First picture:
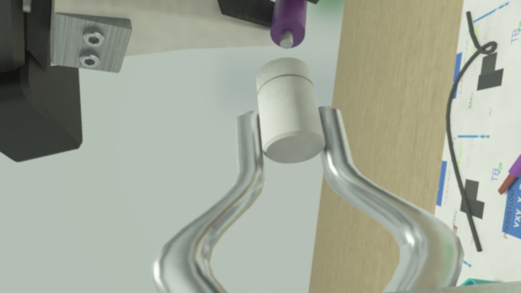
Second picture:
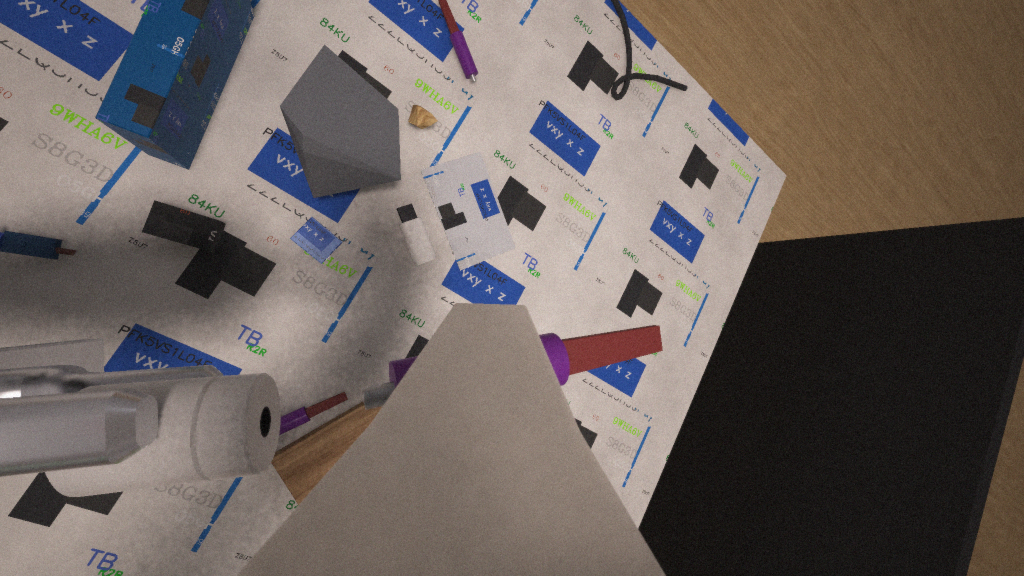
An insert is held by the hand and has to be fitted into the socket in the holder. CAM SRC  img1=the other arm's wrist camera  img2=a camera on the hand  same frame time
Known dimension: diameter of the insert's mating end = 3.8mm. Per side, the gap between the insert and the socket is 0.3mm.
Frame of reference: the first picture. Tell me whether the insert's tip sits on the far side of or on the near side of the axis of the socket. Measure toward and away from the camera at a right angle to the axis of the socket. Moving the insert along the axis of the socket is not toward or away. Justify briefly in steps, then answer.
The first picture: tip at [286, 44], socket at [283, 76]
The second picture: tip at [363, 398], socket at [265, 421]
Let g be the gap along the axis, d the offset away from the first picture's camera, and s the offset to the right in the first picture
s ≈ 2.3 mm
In the first picture it looks 9.5 mm out along the axis: 0.75 g - 0.67 d + 0.01 s = 9.5
In the second picture it looks -2.2 mm across the axis (down is positive): -1.0 d - 0.06 s = -2.2
Solving: g = 14.5 mm, d = 2.1 mm
Answer: far side
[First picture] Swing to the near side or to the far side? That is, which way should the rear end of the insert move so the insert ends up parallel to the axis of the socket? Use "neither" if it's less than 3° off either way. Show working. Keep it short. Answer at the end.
Tip at [286, 44]
20 mm back along its center line: [290, 7]
If it were straight, that would be at [279, 2]
The difference has a component of 5.7 px to the far side
At about 2.53 px/mm, that's 5.7 / 2.53 = 2.3 mm
Its rear end leans asin(2.3 / 20) = 7° that way, so its tip points to the near side
Answer: near side
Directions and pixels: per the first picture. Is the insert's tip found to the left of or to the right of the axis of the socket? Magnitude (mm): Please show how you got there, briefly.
Tip at [286, 44], socket at [283, 76]
Gap along the axis ≈ 14.5 mm
Pushed straight in, it lands at [292, 79]
Its miss has a component of 8.2 px right
Scale that way ≈ 3.55 px/mm
Offset = 8.2 / 3.55 = 2.3 mm
Answer: right, 2.3 mm
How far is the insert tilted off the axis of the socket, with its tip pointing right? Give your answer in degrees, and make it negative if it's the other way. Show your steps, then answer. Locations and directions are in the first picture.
Tip at [286, 44]
20 mm back along its center line: [290, 7]
If it were straight, that would be at [279, 2]
The difference has a component of 10.6 px right
At about 2.96 px/mm, that's 10.6 / 2.96 = 3.6 mm
Its rear end leans asin(3.6 / 20) = 10° that way, so its tip points left
Answer: -10
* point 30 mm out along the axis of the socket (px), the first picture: [273, 7]
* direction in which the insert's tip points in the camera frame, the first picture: [-0.12, 0.81, -0.57]
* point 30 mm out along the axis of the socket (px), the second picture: [455, 403]
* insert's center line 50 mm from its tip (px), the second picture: [602, 349]
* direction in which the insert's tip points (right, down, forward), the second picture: [-0.91, 0.11, -0.40]
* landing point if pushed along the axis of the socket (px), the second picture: [271, 407]
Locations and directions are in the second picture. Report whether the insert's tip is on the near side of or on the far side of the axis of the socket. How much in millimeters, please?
far side, 2.2 mm
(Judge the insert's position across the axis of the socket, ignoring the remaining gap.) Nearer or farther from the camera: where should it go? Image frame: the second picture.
nearer
